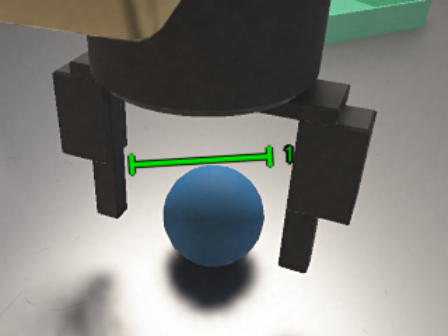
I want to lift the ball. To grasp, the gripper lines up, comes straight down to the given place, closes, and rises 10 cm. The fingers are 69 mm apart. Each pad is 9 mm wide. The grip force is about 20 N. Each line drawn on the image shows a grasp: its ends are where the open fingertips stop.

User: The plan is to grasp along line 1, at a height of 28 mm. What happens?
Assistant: The fingers miss it, and close on air.
